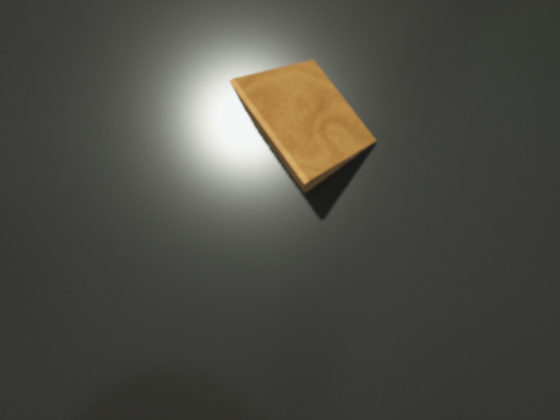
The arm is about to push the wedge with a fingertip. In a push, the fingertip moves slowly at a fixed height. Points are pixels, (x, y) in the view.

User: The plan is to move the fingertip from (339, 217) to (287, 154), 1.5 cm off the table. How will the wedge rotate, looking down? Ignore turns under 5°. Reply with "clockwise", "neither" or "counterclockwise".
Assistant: clockwise
